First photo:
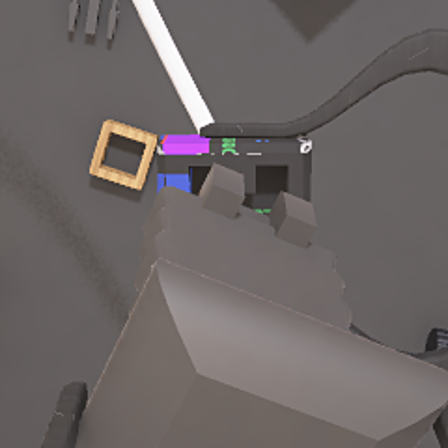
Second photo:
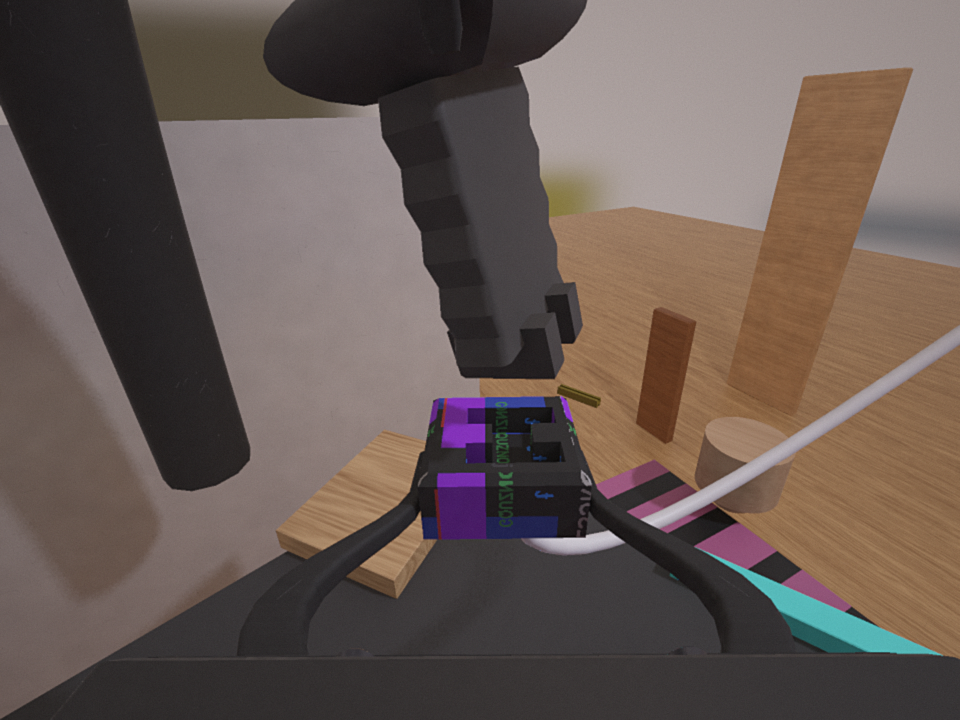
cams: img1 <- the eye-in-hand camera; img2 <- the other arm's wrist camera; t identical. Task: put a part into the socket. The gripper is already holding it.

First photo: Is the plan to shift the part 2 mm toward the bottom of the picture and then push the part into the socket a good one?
No. Swing the part's back end 13.6 degrees toward the top of the picture, pivoting on its tip. Turn it 25.0 degrees anticlockwise, as seen from its back end. Then make that move, and guide it straight in.
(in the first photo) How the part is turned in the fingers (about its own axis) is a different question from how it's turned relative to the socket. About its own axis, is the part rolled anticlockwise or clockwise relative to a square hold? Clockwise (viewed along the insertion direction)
clockwise
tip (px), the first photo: [240, 225]
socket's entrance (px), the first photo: [238, 214]
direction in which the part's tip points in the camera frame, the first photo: [0.01, -0.45, 0.89]
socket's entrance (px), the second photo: [512, 432]
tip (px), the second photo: [524, 353]
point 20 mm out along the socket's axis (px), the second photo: [513, 350]
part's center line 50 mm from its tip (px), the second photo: [454, 71]
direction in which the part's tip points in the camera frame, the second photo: [0.26, 0.86, 0.45]
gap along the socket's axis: 19 mm
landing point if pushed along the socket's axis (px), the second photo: [522, 432]
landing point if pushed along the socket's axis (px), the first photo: [239, 203]
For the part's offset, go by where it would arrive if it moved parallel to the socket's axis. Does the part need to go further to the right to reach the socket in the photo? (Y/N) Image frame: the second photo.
N
